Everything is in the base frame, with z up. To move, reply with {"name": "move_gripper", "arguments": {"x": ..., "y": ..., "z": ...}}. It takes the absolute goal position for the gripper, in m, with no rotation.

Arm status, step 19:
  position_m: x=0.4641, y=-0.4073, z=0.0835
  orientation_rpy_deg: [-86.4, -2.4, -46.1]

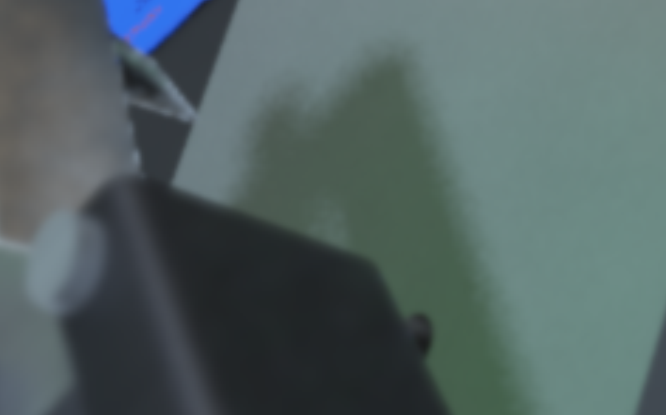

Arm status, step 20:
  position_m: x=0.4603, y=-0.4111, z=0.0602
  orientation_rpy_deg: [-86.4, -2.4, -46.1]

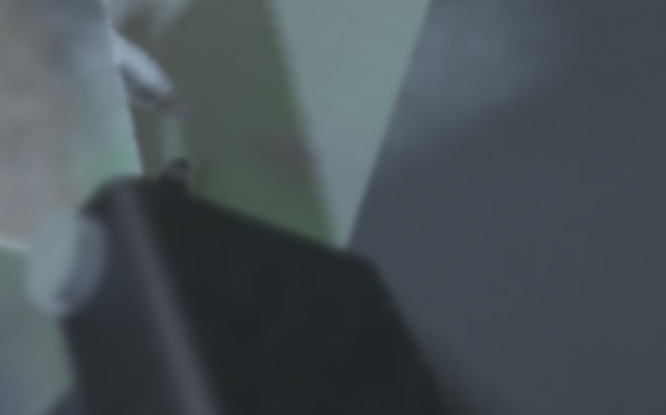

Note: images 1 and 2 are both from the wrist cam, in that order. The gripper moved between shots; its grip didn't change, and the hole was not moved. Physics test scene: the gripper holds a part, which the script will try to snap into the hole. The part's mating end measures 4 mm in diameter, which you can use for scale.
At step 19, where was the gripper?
x=0.4641, y=-0.4073, z=0.0835

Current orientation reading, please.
[-86.4, -2.4, -46.1]

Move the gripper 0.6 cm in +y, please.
{"name": "move_gripper", "arguments": {"x": 0.4603, "y": -0.4051, "z": 0.0602}}
